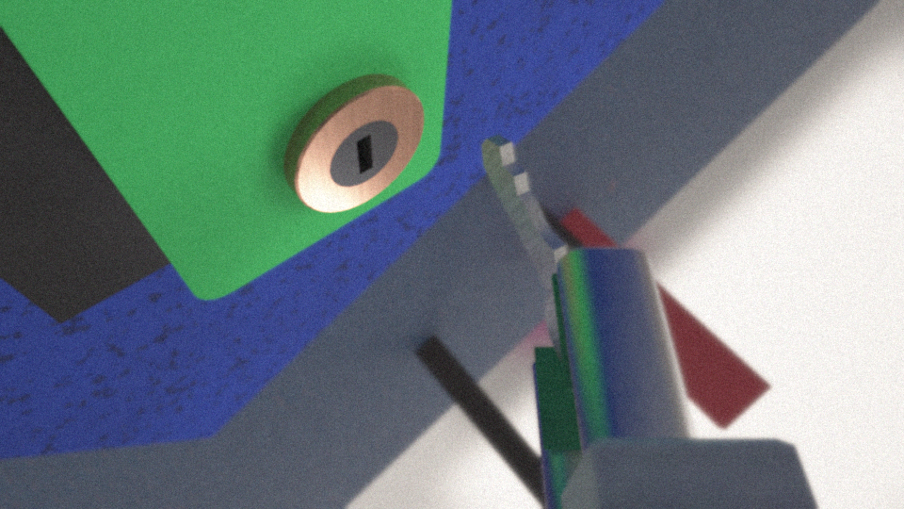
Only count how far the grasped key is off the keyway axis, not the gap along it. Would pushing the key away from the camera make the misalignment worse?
Yes

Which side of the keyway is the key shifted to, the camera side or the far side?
The far side, 6.9 mm.

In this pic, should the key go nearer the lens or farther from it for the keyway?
Nearer

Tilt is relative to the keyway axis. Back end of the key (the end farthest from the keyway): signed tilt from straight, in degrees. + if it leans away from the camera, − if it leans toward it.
12°

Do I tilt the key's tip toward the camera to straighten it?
No.

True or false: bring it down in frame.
True

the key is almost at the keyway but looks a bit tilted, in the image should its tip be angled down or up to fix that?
its tip should be angled down.

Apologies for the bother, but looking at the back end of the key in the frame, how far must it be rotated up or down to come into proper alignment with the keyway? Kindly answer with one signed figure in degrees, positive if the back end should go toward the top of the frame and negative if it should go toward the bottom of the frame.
+18°
